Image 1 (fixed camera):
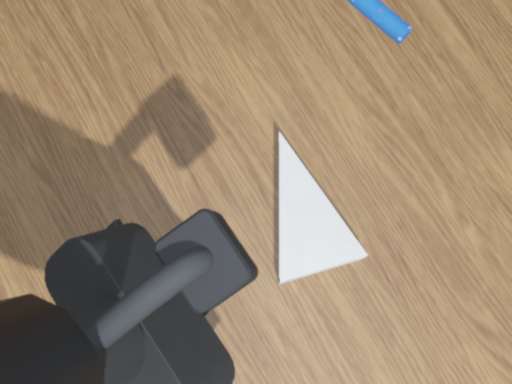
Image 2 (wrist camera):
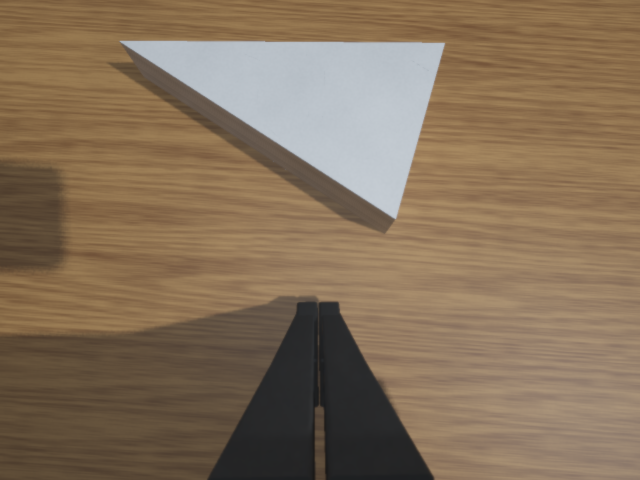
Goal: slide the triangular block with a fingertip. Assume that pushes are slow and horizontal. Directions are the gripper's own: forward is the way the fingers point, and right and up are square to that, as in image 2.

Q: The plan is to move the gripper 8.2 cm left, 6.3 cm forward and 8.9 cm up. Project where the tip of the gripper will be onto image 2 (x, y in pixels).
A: (96, 30)

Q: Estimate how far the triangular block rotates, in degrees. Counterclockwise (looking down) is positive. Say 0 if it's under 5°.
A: 0

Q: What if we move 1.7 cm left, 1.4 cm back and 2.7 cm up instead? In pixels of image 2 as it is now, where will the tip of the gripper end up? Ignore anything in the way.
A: (250, 266)
